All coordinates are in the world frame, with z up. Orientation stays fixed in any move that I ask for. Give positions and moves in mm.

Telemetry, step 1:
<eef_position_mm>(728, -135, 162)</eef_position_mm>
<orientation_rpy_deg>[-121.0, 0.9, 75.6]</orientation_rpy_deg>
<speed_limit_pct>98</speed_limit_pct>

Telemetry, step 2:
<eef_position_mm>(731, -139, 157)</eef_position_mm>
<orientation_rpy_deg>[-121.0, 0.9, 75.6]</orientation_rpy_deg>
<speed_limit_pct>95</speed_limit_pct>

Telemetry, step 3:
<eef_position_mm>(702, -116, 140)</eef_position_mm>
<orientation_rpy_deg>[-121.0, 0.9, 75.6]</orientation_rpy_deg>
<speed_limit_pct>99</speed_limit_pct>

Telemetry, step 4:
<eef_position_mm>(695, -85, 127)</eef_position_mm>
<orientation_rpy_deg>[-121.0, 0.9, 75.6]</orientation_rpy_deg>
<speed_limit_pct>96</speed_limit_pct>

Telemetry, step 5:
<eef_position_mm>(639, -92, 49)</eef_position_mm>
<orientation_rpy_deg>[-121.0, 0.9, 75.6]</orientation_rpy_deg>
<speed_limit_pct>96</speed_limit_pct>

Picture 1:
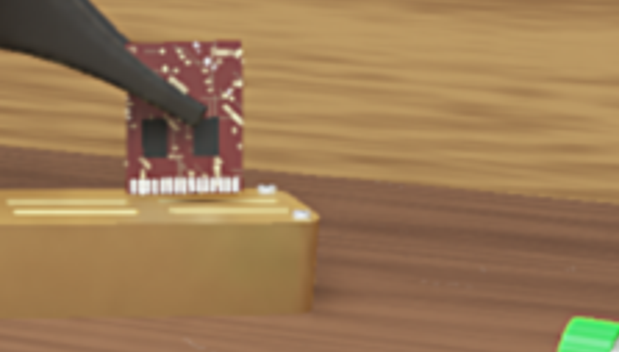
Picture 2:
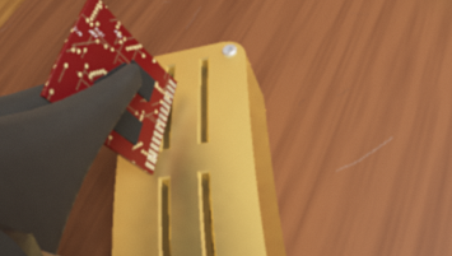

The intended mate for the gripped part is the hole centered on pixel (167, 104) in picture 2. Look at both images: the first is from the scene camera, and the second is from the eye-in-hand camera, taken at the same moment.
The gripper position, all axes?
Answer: (639, -92, 49)
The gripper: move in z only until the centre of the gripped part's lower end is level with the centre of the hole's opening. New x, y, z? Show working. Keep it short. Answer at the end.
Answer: Now at (639, -92, 49)
Move by (0, 0, -2)
x: 639 + 0 = 639
y: -92 + 0 = -92
z: 49 - 2 = 47
So: (639, -92, 47)
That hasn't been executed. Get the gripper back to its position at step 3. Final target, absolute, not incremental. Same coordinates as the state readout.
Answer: (702, -116, 140)
